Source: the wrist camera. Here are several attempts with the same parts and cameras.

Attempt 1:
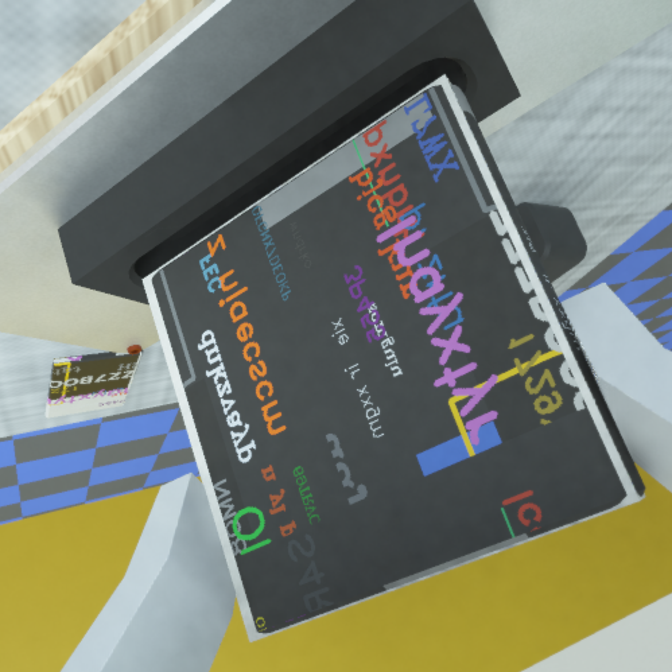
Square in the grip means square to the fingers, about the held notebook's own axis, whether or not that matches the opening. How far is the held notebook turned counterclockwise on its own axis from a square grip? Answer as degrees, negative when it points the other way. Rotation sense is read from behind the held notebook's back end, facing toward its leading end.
7
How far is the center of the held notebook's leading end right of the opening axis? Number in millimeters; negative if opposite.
0.4
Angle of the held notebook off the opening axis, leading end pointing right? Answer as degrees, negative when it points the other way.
0

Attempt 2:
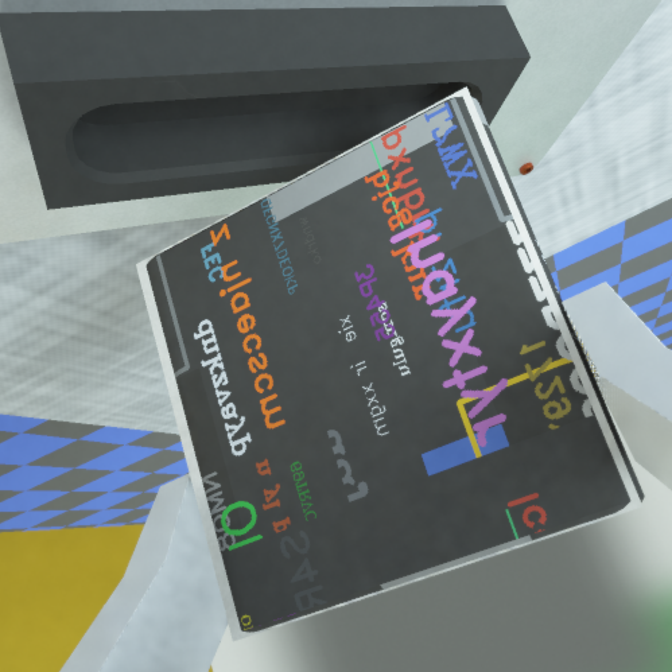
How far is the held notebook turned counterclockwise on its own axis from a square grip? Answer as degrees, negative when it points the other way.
0
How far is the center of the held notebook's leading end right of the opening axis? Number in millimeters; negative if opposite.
-3.0
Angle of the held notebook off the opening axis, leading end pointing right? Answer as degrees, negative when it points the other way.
1

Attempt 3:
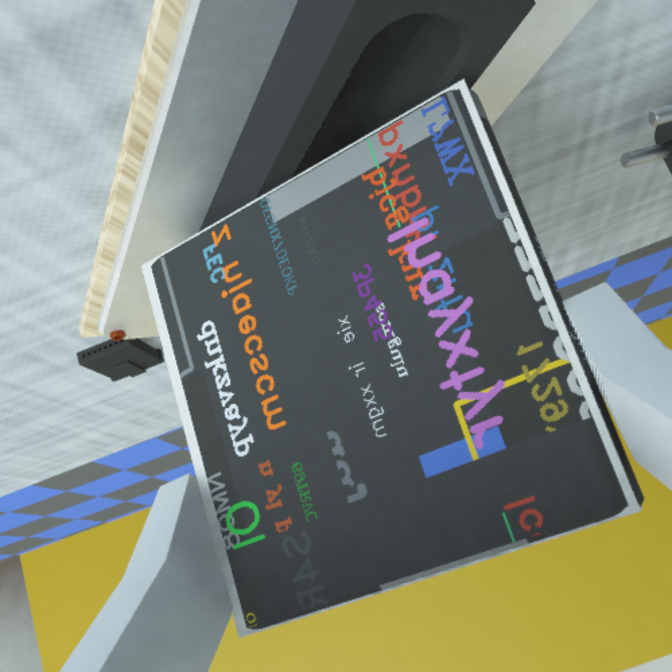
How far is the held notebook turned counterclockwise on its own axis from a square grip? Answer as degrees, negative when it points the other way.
4
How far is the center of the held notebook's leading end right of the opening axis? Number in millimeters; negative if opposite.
-6.6
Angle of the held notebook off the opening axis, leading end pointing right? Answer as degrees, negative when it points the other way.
1

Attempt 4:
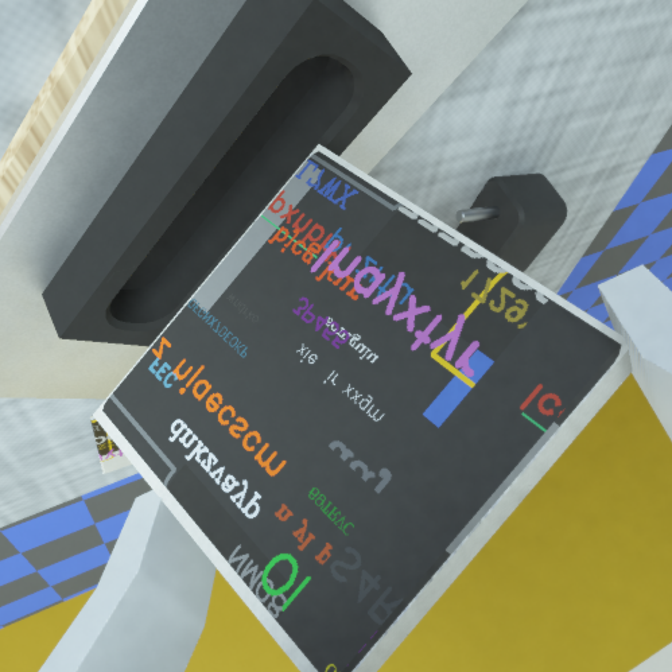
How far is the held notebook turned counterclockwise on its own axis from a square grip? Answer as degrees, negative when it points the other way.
-2
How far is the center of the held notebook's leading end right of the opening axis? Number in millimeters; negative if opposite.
-9.0
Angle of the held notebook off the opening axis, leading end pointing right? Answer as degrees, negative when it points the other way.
-16

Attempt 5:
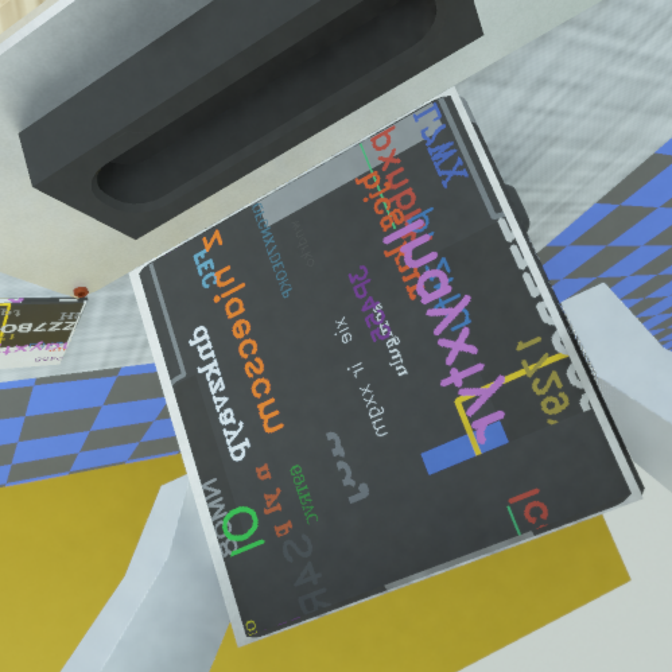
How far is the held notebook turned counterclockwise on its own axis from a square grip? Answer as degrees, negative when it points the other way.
0
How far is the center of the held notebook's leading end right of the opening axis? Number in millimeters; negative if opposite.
0.0
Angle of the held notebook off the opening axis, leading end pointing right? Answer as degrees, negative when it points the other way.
0

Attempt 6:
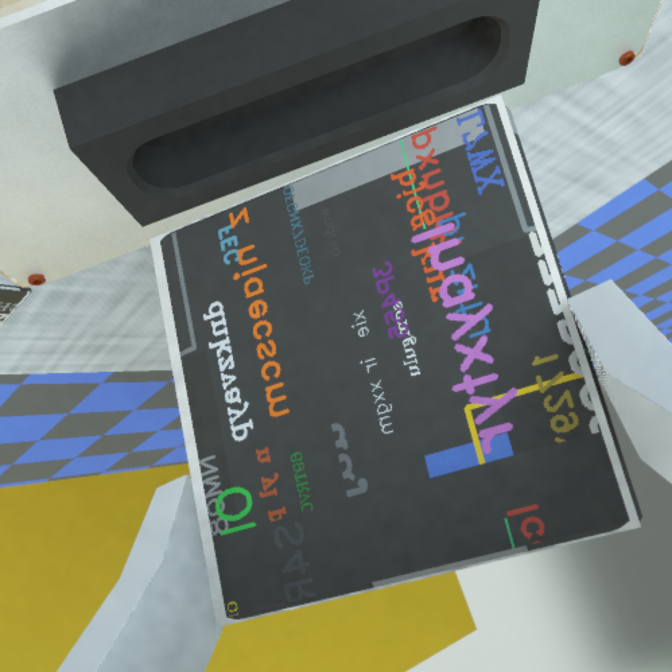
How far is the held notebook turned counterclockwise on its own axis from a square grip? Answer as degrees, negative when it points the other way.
-3
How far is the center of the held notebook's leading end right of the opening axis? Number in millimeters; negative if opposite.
-4.6
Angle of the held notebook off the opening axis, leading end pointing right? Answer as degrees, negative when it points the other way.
6
